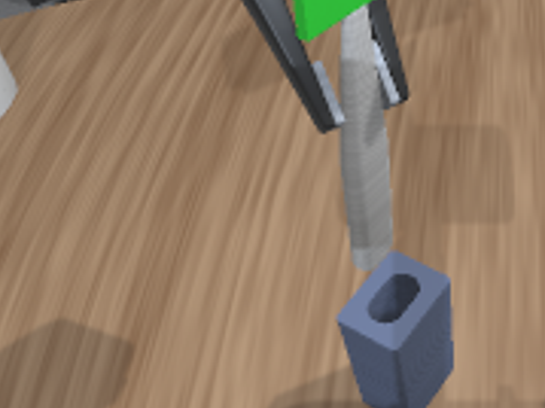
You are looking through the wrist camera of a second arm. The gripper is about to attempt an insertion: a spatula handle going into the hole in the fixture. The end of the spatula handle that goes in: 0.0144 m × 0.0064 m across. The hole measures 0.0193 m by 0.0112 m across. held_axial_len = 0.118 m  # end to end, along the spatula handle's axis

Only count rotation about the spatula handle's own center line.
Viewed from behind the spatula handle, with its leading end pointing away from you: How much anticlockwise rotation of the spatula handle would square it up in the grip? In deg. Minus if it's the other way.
-29
